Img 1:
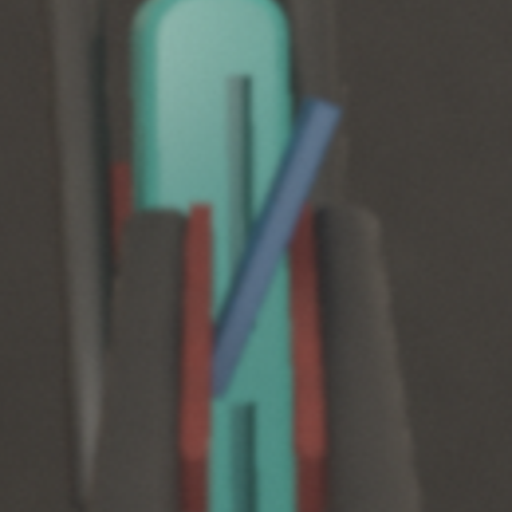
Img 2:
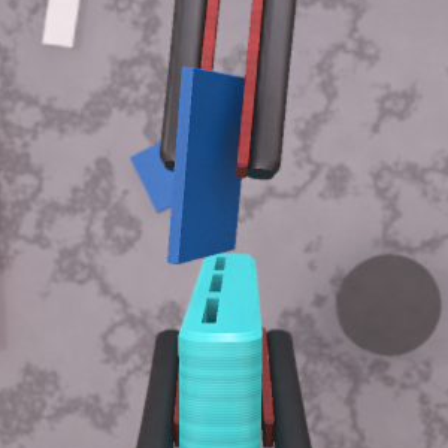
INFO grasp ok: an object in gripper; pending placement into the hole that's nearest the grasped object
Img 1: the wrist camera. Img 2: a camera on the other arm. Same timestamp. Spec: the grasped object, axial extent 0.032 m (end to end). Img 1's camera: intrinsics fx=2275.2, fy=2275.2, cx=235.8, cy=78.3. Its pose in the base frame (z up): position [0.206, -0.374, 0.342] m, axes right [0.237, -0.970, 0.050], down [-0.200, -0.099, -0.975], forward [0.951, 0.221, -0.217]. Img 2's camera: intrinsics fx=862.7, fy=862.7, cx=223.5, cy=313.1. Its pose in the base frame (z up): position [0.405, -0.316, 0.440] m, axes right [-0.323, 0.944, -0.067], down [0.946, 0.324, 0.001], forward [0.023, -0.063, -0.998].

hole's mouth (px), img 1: (240, 202)
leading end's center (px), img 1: (266, 223)
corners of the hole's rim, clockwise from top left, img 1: (226, 74), (252, 73), (255, 330), (229, 331)
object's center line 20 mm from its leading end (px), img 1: (268, 239)
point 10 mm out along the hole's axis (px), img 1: (249, 212)
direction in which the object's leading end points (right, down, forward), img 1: [0.01, 0.00, 1.00]
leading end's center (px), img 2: (203, 256)
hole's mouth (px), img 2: (211, 309)
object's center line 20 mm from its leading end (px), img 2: (212, 143)
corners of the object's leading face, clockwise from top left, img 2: (167, 262), (225, 248), (235, 250), (178, 264)
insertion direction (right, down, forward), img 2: [-0.01, 0.98, 0.19]
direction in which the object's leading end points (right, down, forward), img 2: [-0.09, 0.97, 0.22]
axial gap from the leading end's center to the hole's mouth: 9.6 mm
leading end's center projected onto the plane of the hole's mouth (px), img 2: (203, 308)
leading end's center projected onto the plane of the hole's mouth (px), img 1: (256, 213)

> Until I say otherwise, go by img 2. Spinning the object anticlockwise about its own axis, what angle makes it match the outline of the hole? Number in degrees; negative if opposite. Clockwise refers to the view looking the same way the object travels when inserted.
23

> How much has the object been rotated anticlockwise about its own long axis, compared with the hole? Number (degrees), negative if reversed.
-23

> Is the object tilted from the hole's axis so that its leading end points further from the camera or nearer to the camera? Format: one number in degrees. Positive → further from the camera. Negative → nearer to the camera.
2

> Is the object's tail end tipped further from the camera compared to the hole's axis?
no

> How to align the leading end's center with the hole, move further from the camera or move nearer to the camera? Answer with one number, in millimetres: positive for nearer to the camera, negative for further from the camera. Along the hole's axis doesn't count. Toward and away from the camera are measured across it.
1.1

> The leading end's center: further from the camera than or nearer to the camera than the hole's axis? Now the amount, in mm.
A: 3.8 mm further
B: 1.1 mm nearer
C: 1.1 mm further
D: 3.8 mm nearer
C

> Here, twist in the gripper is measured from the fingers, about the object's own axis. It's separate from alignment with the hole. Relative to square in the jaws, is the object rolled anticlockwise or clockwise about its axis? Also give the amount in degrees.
clockwise, 23°

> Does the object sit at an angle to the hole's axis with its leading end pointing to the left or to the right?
left

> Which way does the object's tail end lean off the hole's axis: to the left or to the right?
right

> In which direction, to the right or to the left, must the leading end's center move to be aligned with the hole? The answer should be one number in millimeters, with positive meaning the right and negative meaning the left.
1.5

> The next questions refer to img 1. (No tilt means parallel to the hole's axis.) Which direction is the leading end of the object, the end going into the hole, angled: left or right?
right
